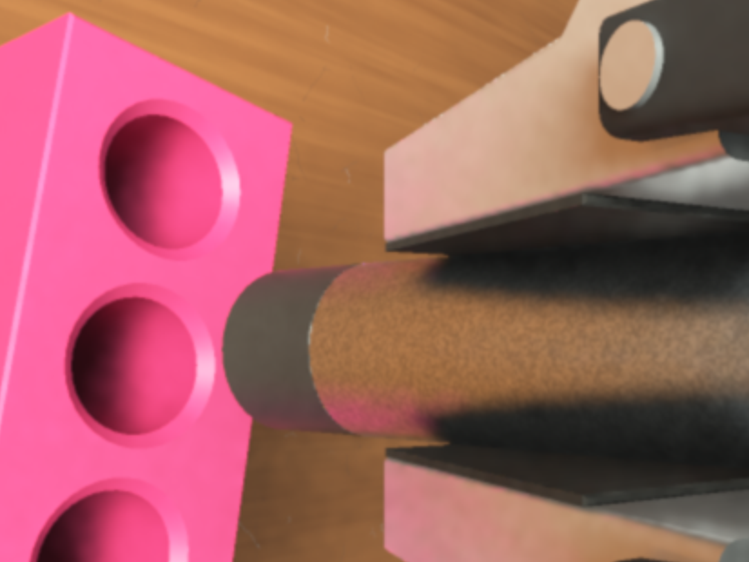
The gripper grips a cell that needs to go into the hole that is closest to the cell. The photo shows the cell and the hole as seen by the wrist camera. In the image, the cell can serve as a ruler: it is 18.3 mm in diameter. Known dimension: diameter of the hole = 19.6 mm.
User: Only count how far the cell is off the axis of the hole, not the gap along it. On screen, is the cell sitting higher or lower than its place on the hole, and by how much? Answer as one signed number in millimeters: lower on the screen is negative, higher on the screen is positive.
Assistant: +1.7 mm

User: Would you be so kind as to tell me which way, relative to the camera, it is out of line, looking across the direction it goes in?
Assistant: Toward the camera
